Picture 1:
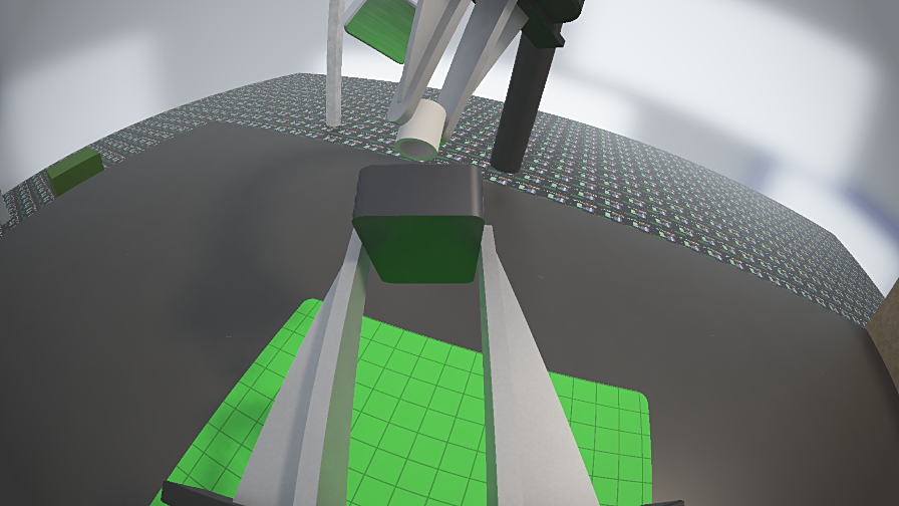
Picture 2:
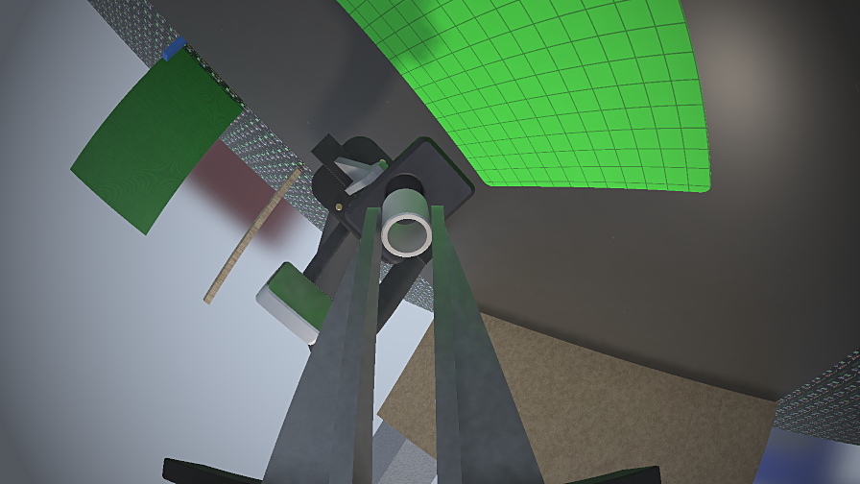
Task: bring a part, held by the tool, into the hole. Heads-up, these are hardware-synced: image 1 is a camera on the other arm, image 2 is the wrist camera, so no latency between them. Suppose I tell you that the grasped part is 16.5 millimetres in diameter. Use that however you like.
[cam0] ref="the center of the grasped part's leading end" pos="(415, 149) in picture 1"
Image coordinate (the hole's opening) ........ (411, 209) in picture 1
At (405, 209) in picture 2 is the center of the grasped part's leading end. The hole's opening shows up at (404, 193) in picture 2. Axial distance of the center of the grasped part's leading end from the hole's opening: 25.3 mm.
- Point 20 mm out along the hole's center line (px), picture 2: (406, 202)
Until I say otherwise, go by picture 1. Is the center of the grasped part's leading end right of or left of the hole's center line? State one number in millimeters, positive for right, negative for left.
0
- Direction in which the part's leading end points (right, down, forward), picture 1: [-0.17, 0.96, -0.24]
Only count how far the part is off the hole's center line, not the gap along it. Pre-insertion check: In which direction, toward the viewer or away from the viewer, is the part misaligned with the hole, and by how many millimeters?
Toward the viewer, 2 mm
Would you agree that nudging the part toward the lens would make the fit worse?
Yes
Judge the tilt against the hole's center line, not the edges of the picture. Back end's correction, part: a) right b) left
b
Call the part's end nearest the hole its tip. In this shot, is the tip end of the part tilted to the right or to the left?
It's tilted to the left.
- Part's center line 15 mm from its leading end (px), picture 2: (406, 230)
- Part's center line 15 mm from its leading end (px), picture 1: (424, 118)
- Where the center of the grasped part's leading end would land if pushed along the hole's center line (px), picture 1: (412, 207)
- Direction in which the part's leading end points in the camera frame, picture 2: [-0.10, -0.53, 0.84]
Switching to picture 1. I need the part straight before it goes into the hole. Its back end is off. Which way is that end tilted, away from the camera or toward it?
Toward the camera.
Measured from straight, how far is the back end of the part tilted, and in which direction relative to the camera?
11°, toward the camera
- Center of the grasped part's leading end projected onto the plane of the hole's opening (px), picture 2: (402, 196)
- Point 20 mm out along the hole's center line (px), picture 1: (414, 163)
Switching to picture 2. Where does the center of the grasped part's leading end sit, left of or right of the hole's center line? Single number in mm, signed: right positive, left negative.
-1
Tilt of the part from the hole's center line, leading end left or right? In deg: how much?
0°
